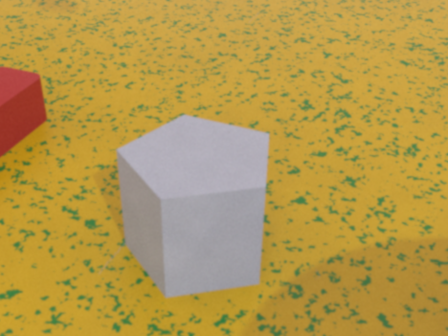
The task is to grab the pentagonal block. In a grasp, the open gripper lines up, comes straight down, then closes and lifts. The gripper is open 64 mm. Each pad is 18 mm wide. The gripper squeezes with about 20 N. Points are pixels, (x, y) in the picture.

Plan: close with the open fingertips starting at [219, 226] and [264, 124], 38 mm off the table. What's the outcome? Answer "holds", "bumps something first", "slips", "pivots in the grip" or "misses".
holds
